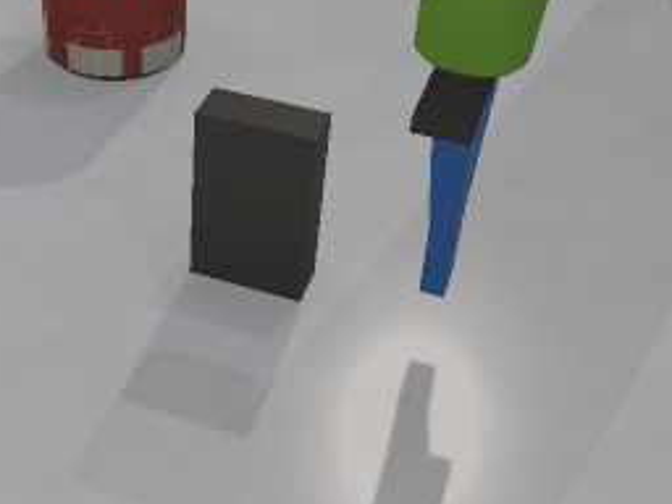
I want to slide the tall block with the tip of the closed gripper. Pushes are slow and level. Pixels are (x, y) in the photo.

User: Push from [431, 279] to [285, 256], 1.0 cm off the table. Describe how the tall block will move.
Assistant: It slides along with almost no turn.

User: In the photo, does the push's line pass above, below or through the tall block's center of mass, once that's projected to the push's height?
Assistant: Through it

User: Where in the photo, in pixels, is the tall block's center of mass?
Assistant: [257, 196]

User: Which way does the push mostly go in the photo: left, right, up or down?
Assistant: left
